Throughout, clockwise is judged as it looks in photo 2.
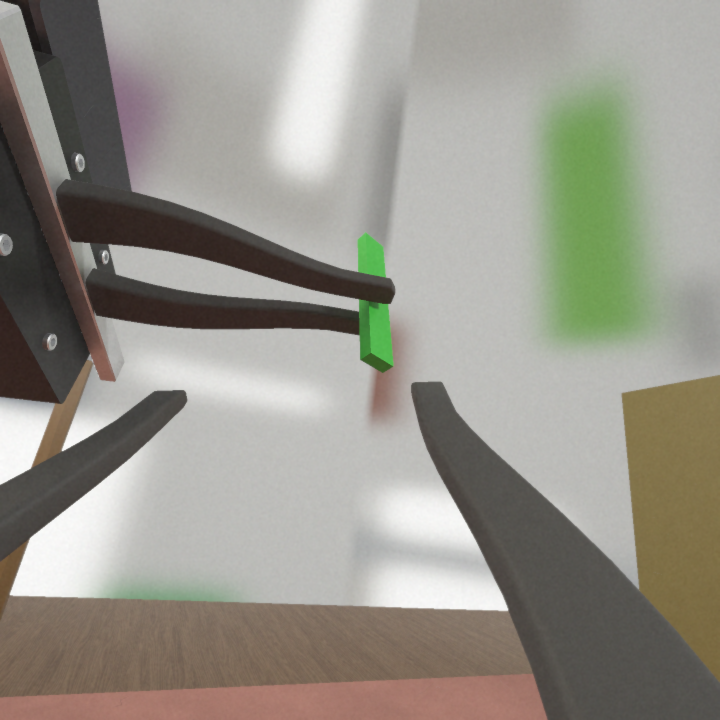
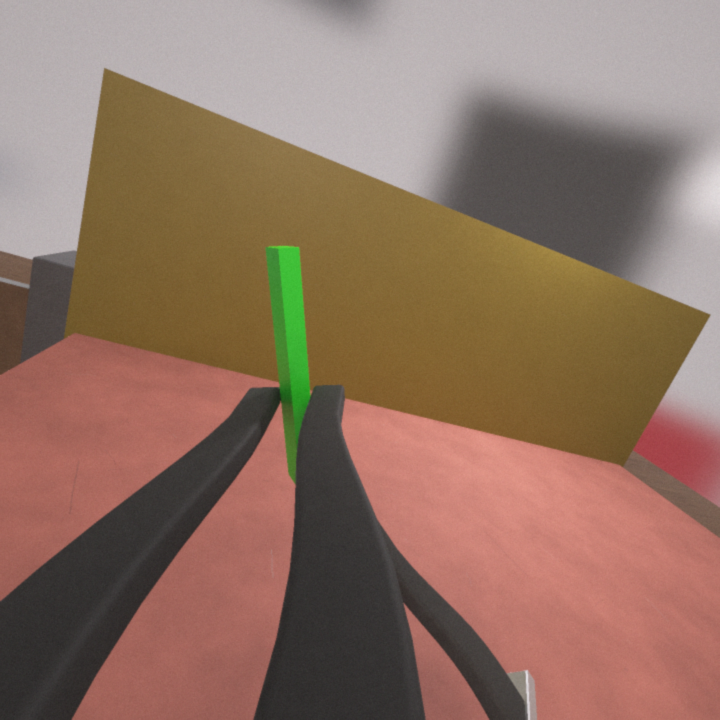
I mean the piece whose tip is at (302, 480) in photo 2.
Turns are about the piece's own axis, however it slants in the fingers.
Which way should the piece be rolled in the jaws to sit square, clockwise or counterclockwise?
clockwise
